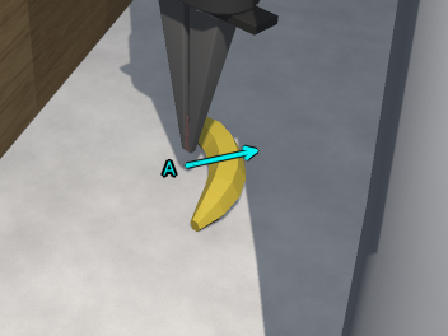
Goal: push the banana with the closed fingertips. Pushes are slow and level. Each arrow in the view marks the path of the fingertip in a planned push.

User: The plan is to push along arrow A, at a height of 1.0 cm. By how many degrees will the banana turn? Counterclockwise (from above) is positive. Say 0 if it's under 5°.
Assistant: -21
